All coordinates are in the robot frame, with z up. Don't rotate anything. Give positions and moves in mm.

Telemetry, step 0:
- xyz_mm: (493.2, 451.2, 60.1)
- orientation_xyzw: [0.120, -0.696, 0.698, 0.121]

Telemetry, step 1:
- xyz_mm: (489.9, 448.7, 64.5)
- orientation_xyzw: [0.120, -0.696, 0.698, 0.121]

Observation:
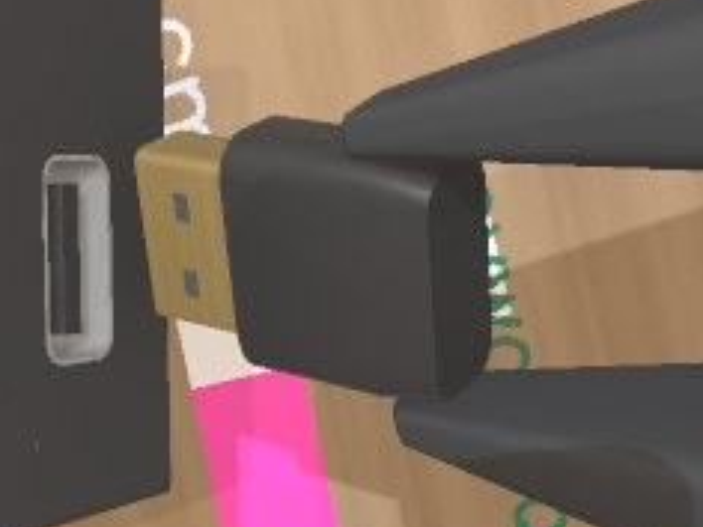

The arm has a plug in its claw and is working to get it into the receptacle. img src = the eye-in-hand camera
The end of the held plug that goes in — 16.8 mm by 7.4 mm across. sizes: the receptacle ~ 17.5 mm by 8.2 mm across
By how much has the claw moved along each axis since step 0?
(-3.3, -2.5, 4.4)
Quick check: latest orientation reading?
[0.120, -0.696, 0.698, 0.121]
